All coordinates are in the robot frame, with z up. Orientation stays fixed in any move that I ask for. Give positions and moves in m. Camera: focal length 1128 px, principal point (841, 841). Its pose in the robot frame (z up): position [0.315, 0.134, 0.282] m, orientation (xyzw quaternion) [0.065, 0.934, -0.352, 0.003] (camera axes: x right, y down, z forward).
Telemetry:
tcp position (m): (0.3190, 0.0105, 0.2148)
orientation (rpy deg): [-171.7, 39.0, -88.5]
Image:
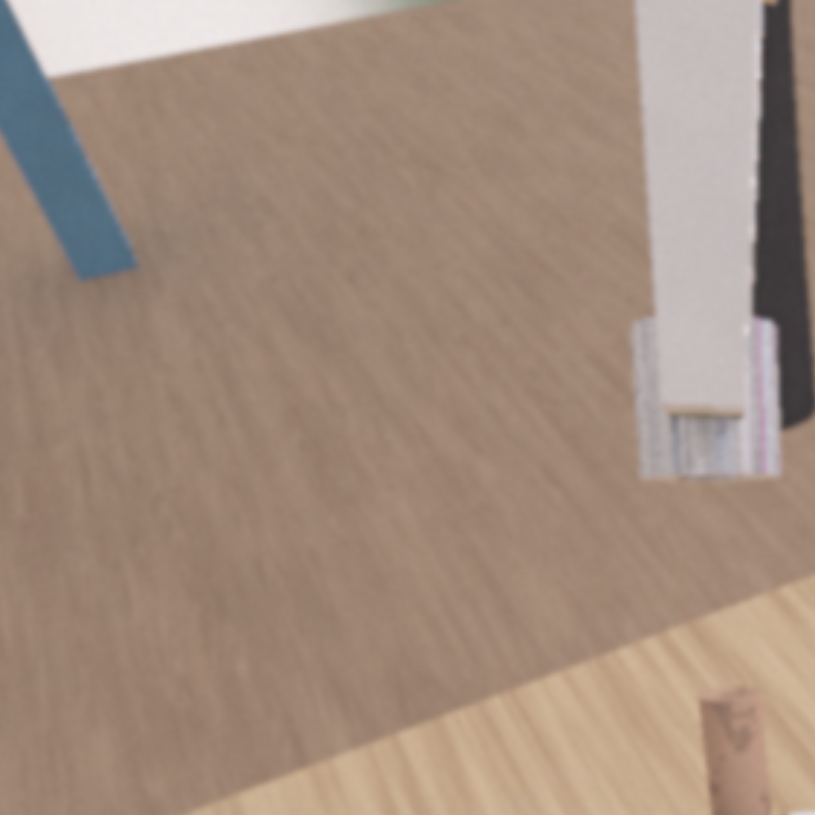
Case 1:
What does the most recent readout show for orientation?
[-171.7, 39.0, -88.5]
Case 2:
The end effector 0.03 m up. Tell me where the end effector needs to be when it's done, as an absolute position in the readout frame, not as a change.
(0.3190, 0.0105, 0.2448)
